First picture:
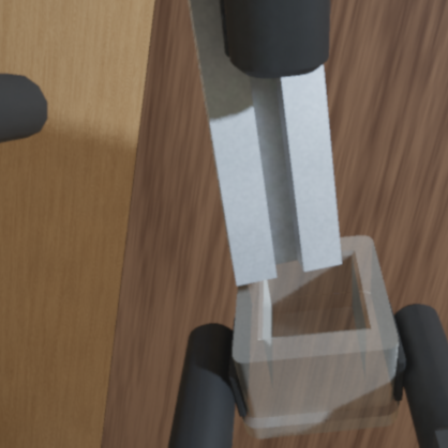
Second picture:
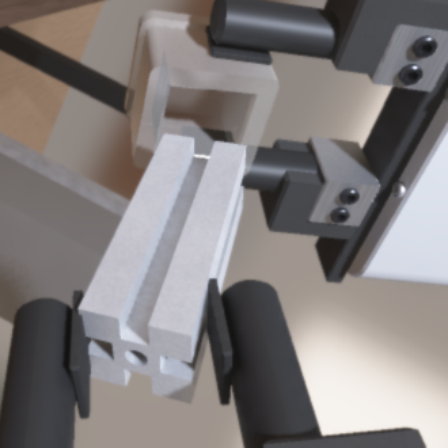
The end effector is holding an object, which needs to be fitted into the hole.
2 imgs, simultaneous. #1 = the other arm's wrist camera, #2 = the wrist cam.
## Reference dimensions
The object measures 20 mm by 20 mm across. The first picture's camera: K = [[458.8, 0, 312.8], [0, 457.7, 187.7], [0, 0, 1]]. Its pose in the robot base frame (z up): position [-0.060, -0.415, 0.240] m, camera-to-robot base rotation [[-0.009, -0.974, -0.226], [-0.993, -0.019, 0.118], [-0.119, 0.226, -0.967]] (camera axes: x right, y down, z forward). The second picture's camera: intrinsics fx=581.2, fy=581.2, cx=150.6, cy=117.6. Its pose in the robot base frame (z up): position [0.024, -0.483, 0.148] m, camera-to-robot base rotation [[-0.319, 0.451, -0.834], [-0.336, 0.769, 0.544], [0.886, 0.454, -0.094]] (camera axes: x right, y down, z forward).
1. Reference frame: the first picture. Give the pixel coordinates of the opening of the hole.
(310, 290)
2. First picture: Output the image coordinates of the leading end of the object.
(280, 254)
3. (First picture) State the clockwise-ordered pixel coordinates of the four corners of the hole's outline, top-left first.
(263, 260), (351, 252), (366, 326), (262, 335)
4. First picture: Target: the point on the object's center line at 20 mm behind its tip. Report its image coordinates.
(268, 160)
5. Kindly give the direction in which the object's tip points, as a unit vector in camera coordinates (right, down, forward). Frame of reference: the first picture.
[0.10, 0.96, 0.27]
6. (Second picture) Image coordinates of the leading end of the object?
(204, 171)
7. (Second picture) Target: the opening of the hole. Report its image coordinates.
(203, 125)
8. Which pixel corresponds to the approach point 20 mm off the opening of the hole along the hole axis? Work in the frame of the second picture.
(214, 177)
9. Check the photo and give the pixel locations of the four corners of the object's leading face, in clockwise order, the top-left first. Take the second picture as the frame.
(164, 133), (246, 145), (242, 208), (166, 195)
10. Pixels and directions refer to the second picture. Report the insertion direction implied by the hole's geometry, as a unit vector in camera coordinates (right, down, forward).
[-0.06, -0.59, 0.80]
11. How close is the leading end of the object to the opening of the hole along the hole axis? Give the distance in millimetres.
11.7 mm
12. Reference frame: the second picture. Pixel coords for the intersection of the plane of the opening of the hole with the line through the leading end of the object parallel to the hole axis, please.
(198, 142)
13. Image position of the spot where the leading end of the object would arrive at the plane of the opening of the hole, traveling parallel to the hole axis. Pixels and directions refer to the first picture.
(285, 292)
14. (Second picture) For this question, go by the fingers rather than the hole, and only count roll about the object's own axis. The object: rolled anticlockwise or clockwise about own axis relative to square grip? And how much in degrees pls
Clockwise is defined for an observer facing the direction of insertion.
1° clockwise
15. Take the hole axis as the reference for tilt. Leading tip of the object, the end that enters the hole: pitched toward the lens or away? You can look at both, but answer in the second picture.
Away
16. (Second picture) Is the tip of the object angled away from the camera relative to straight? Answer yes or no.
yes
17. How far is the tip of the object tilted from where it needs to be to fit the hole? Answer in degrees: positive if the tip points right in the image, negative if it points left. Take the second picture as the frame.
+20°
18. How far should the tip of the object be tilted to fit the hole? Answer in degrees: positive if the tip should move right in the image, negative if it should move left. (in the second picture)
-20°
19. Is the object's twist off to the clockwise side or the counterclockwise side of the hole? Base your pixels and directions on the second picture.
counterclockwise
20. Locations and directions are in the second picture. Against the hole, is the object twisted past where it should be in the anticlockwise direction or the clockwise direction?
anticlockwise
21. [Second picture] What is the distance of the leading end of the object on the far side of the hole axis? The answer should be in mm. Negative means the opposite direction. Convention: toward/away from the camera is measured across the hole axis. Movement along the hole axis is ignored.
5.1
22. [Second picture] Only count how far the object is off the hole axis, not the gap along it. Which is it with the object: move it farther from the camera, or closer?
Move it closer to the camera, 5.1 mm.
